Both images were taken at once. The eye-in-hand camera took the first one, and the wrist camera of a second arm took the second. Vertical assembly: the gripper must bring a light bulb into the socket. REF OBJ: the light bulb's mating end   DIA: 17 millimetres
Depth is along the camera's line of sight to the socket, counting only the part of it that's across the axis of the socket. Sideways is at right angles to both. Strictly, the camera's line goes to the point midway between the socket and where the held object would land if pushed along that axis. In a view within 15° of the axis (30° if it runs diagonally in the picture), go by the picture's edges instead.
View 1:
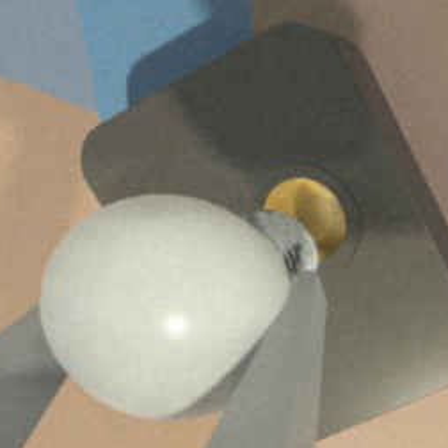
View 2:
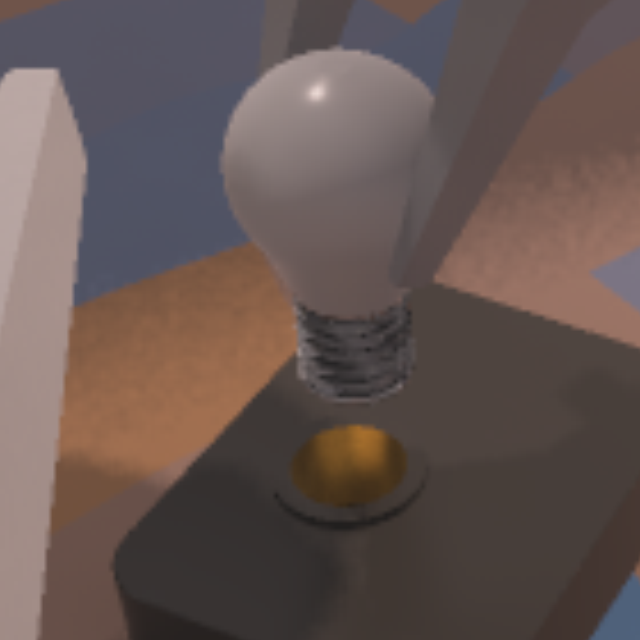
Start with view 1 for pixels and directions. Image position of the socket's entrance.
(304, 221)
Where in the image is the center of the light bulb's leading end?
(276, 252)
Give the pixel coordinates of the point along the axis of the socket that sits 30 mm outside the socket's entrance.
(240, 246)
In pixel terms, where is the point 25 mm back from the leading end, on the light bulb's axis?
(215, 287)
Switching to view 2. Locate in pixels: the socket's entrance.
(349, 465)
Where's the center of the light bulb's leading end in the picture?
(357, 371)
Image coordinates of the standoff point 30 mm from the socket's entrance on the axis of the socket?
(332, 315)
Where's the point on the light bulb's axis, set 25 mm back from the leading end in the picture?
(347, 234)
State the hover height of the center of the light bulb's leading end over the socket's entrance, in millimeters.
17.0
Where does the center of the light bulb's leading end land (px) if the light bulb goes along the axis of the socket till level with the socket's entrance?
(366, 453)
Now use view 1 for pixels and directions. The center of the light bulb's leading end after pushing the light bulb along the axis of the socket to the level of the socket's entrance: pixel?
(308, 238)
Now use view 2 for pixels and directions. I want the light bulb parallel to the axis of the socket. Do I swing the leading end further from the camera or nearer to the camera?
Further
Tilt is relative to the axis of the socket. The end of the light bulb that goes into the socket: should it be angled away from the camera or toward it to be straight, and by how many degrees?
Away from the camera, 2°
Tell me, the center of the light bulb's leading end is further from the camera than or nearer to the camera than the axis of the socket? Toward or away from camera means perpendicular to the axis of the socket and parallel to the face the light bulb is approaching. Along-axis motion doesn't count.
Further
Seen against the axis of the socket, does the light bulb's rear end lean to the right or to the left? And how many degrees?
1 deg right
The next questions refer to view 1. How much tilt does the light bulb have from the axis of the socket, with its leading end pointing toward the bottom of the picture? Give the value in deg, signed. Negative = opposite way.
-2
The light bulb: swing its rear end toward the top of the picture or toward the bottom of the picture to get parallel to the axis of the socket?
Up
